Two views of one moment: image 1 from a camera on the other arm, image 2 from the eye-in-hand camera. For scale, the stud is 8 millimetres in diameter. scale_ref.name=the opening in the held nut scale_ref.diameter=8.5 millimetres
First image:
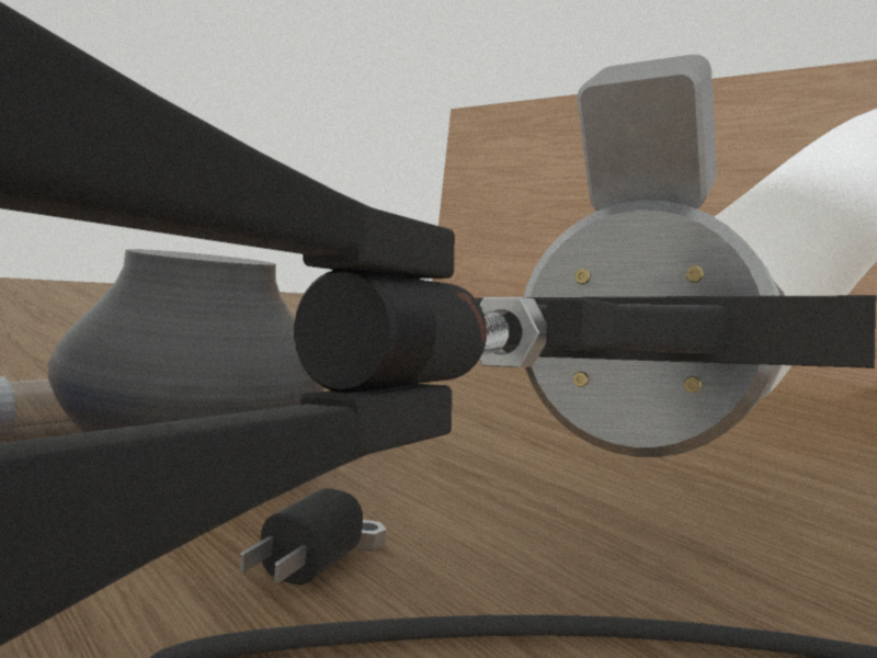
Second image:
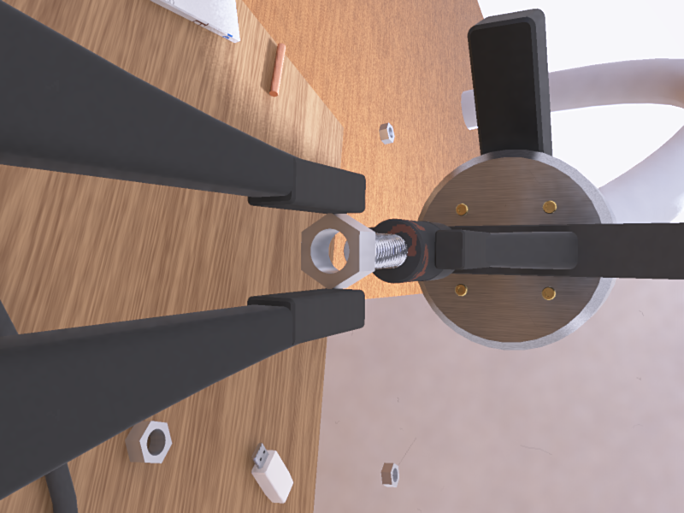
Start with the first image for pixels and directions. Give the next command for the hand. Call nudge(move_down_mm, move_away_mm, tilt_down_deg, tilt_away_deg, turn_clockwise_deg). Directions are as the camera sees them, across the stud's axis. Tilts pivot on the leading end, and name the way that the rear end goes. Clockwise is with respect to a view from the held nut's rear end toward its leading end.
nudge(0.0, 0.0, 0, 0, 0)
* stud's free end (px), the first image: (489, 332)
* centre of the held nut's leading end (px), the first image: (500, 332)
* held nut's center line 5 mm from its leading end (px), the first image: (511, 332)
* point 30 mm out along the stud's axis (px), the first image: (546, 332)
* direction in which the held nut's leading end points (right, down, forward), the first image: [-0.47, -0.01, -0.88]
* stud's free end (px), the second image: (359, 251)
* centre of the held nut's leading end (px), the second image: (346, 251)
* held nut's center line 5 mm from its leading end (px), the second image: (334, 251)
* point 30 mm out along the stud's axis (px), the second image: (273, 250)
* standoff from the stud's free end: 5 mm
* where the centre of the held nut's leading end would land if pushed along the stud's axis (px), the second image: (359, 251)
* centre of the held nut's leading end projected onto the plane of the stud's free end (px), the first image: (488, 332)
